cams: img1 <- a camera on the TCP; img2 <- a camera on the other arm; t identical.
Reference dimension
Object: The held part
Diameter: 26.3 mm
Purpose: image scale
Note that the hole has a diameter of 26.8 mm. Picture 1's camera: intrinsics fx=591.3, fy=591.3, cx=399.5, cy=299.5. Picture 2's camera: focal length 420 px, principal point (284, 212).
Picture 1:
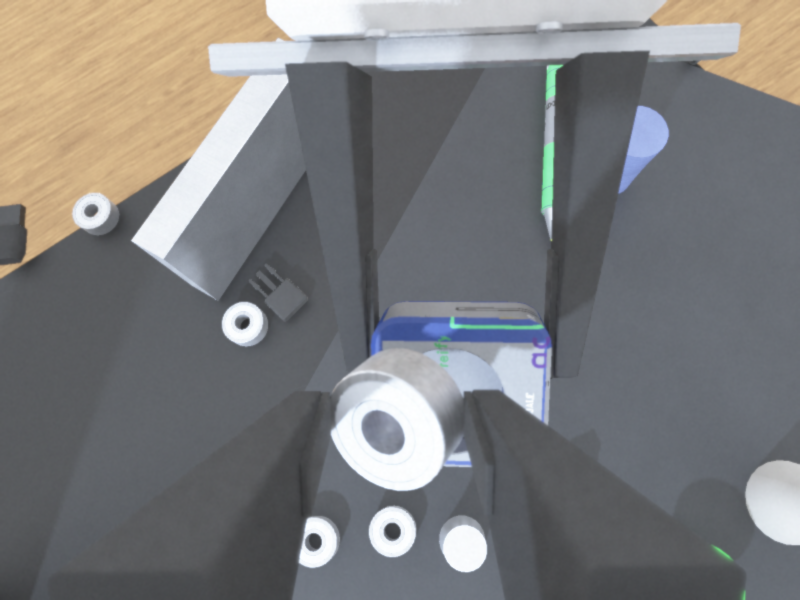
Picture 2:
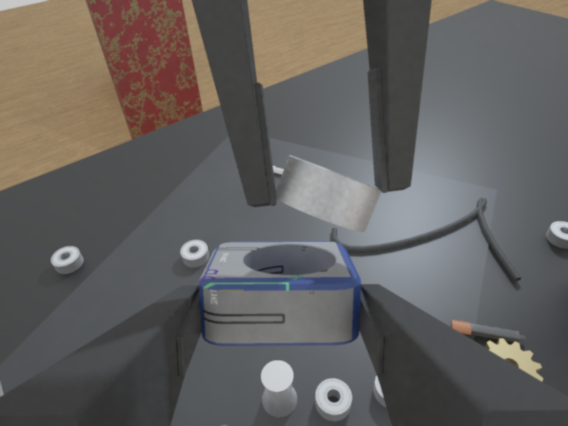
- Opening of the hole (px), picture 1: (448, 402)
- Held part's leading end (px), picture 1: (408, 405)
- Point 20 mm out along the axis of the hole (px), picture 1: (445, 442)
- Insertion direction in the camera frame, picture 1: [0.11, -0.24, 0.96]
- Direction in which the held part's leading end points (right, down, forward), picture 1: [0.45, -0.31, 0.84]
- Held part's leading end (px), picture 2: (319, 213)
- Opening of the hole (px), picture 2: (289, 257)
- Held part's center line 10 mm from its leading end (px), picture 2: (333, 178)
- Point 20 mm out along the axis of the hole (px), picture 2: (289, 189)
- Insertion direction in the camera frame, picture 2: [0.00, 0.97, 0.23]
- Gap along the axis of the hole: 14.5 mm
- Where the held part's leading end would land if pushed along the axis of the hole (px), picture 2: (318, 264)
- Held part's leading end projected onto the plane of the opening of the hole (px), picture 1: (414, 380)

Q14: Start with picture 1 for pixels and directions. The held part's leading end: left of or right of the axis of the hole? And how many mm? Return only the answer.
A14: Left, 8.6 mm

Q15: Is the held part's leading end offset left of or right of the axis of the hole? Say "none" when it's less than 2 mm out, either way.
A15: Left

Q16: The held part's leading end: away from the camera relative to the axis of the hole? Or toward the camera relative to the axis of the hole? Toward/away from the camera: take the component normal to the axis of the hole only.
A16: Toward

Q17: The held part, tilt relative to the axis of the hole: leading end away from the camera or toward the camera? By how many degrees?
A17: Toward, 8°

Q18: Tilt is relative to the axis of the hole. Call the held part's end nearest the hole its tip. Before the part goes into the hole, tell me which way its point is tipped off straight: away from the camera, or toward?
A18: Toward

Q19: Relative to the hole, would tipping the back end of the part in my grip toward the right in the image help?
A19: Yes

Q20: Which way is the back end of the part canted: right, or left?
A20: It's canted left.

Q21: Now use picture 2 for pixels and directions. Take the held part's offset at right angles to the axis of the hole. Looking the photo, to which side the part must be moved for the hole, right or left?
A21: Left

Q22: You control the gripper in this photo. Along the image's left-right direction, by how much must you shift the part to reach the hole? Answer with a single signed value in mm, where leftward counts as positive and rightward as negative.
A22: +8.2 mm
